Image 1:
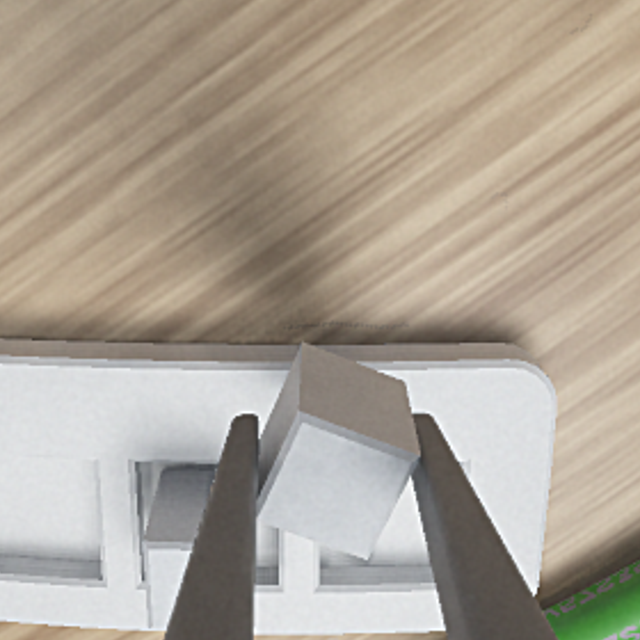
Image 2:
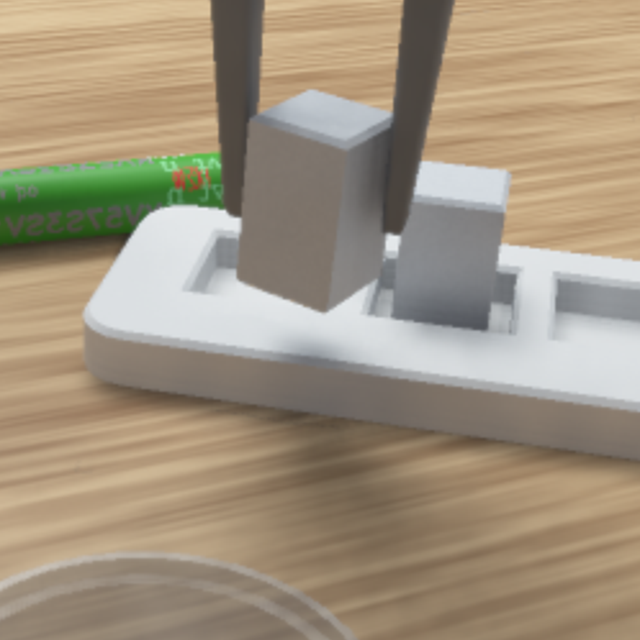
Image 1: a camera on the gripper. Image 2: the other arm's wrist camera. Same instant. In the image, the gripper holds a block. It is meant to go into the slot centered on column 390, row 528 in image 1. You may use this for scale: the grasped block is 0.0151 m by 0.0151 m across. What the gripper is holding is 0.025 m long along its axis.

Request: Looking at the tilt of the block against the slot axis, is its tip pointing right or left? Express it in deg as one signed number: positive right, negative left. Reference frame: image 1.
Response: 2.0

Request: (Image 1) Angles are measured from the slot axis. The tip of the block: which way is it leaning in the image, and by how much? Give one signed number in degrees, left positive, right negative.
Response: -2.0°

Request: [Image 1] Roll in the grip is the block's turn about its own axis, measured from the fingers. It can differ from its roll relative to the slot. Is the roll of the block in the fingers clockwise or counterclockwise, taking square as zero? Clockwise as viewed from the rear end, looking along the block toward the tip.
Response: Clockwise

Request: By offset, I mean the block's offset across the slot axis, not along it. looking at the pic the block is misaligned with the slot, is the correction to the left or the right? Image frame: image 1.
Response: to the right

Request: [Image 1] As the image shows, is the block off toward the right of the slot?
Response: No

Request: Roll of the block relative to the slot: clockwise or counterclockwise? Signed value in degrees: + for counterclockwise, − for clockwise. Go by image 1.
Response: -22.0

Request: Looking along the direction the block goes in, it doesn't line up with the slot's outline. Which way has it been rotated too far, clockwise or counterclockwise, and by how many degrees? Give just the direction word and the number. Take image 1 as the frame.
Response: clockwise 22.0

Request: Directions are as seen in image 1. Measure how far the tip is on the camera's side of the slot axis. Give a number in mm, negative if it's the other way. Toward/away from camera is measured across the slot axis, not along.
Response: 27

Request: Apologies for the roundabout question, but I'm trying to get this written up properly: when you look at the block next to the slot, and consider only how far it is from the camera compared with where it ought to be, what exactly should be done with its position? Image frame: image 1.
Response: Move it farther from the camera
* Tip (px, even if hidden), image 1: [332, 407]
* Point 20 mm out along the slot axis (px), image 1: [403, 596]
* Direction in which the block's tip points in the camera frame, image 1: [0.04, -0.14, 0.99]
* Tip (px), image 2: [308, 282]
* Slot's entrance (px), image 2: [269, 267]
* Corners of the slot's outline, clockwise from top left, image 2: [218, 231], [347, 247], [325, 307], [187, 289]
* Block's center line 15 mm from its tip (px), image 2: [319, 184]
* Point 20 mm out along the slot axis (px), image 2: [276, 151]
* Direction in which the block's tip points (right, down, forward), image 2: [-0.07, 0.83, 0.56]
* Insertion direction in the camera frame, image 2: [-0.04, 0.82, 0.57]
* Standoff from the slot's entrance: 11 mm
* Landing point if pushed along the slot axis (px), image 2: [303, 351]
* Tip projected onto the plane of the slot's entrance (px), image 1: [329, 378]

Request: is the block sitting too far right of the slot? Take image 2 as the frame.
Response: yes

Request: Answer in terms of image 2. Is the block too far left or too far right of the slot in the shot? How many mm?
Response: Right, 6 mm
